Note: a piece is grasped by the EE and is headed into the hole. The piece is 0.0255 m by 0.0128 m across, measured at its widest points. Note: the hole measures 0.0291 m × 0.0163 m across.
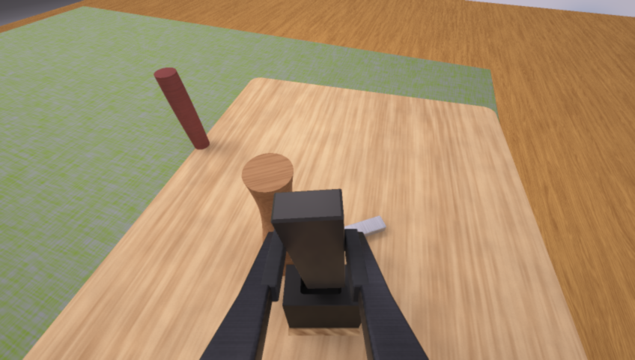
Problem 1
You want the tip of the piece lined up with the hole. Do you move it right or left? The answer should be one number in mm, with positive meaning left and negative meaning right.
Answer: 3

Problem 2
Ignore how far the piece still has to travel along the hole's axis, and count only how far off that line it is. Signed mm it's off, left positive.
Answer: -3 mm

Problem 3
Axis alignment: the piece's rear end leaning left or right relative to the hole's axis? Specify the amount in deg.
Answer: Left, 5°

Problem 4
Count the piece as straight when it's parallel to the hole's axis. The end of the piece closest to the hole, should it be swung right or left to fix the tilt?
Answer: It should be swung left.

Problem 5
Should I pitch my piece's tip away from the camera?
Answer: No.

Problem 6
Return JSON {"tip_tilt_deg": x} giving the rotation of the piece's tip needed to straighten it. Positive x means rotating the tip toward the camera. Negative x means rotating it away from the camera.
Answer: {"tip_tilt_deg": 8}

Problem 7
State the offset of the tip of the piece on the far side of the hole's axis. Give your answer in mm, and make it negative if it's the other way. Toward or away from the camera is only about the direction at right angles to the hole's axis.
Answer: -1

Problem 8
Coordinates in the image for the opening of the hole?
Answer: (320, 282)

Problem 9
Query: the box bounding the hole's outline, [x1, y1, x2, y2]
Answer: [300, 271, 341, 294]

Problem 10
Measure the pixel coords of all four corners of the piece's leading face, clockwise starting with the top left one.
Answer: (308, 270), (342, 269), (343, 286), (308, 287)

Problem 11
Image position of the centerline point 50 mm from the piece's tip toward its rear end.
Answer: (319, 252)

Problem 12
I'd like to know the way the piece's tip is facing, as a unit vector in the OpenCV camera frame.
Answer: [0.10, 0.60, 0.80]

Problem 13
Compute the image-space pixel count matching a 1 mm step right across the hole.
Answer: 1.4

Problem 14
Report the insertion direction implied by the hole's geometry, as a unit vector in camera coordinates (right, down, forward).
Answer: [0.00, 0.71, 0.71]

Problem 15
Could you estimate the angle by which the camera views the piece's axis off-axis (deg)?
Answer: 15°

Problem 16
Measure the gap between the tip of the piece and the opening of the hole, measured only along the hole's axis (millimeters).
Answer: 9 mm

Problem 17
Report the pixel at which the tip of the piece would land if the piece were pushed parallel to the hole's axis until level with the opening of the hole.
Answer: (325, 283)
